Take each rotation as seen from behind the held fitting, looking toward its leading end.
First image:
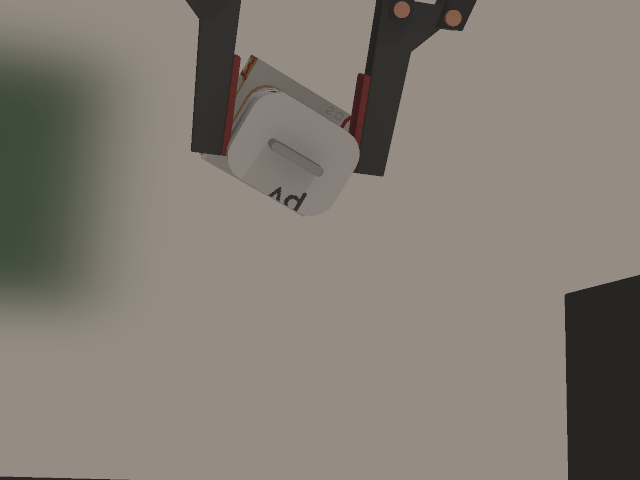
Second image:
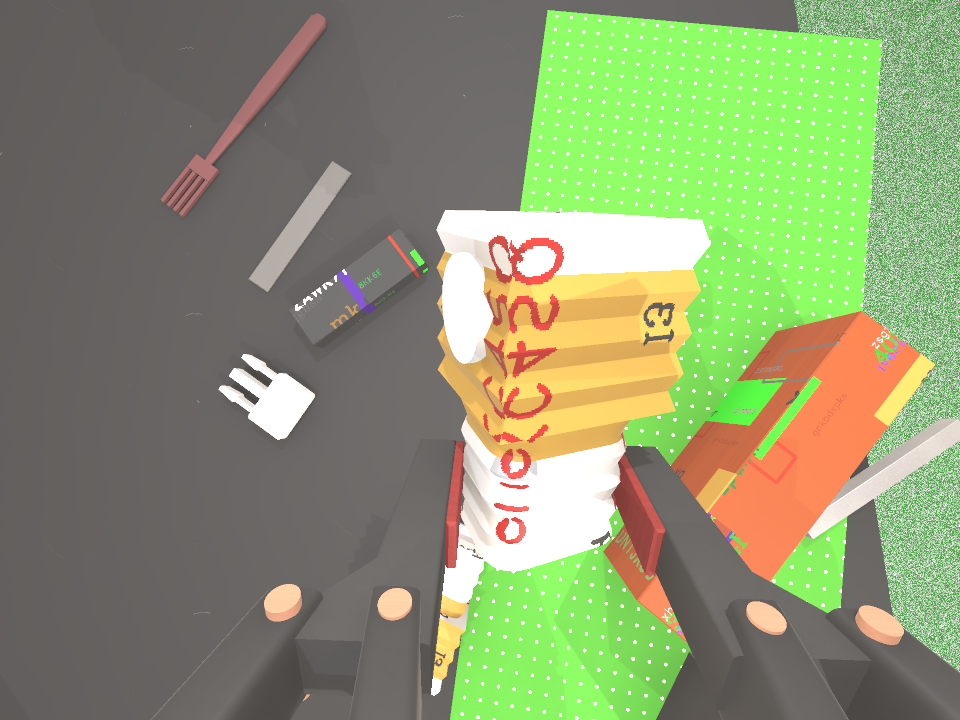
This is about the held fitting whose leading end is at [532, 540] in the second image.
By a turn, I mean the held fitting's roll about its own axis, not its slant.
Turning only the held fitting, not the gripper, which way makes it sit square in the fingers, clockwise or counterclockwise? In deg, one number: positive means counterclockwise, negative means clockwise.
-22.8
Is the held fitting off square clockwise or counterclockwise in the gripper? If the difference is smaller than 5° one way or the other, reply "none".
counterclockwise
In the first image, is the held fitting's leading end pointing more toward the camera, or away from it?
toward
